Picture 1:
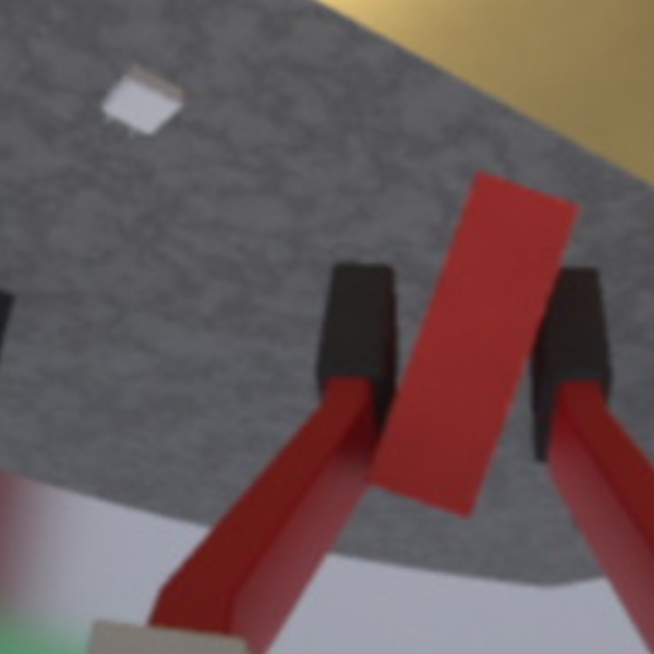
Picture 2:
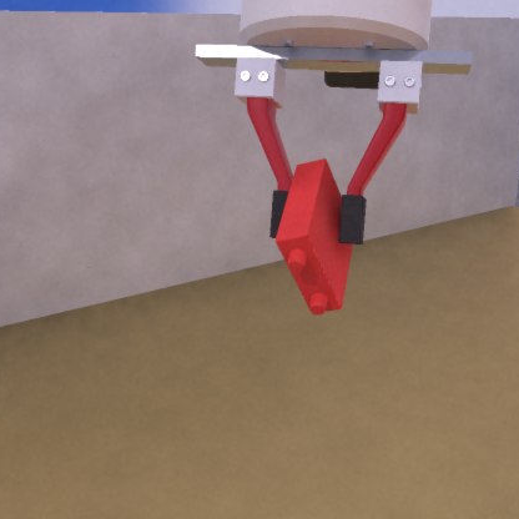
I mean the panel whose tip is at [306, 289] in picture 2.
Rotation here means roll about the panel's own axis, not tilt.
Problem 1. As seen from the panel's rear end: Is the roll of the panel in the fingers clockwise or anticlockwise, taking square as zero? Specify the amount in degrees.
19° clockwise
